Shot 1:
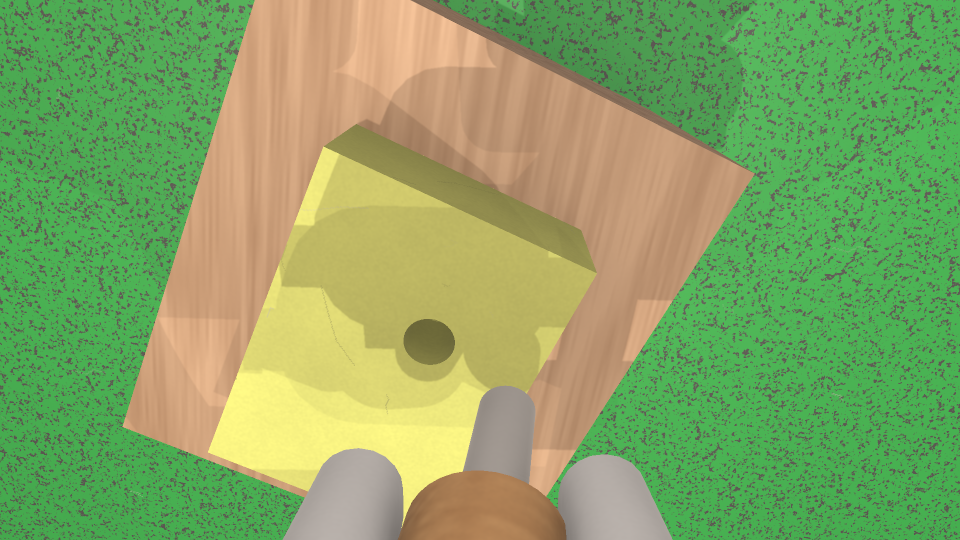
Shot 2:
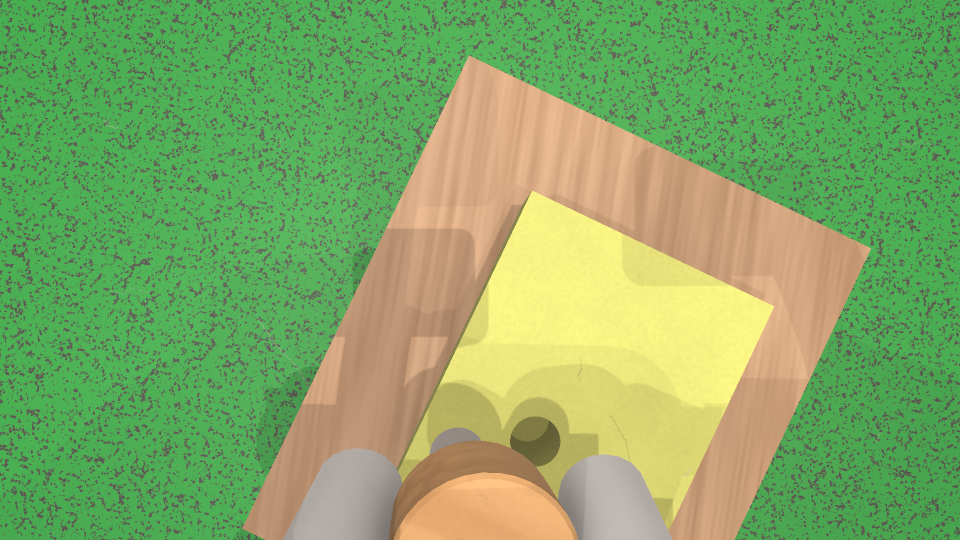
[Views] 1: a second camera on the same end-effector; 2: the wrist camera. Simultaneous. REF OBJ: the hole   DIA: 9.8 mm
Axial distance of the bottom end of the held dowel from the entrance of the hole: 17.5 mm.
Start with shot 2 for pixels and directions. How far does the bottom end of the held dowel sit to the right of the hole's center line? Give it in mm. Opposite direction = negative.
-15

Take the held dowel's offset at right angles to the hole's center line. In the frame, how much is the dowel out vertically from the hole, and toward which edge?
3 mm, toward the top edge

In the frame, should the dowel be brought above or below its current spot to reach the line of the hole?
Below

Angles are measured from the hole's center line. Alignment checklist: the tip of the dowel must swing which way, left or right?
right

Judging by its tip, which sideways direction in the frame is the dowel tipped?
Left
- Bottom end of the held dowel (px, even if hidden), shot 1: (507, 406)
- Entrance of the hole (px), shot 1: (429, 342)
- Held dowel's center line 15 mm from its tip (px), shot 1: (497, 464)
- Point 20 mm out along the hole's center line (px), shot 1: (415, 400)
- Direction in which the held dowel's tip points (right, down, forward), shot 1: [0.13, -0.35, 0.93]
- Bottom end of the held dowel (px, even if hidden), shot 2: (456, 453)
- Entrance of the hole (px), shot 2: (535, 441)
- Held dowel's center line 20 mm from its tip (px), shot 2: (467, 496)
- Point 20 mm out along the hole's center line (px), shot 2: (547, 473)
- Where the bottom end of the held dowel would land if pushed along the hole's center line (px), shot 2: (459, 428)
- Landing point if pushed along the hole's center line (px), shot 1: (507, 355)
